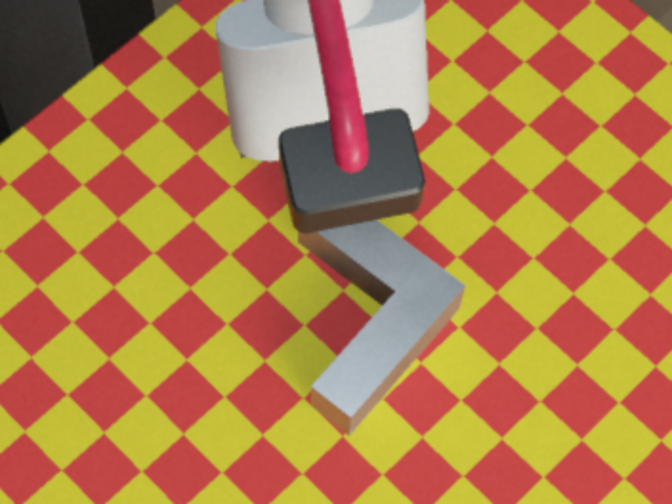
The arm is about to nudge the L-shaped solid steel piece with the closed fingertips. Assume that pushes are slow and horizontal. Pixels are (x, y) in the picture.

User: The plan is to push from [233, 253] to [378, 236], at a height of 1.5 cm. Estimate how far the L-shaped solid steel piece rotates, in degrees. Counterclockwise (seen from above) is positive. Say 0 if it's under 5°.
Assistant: -33
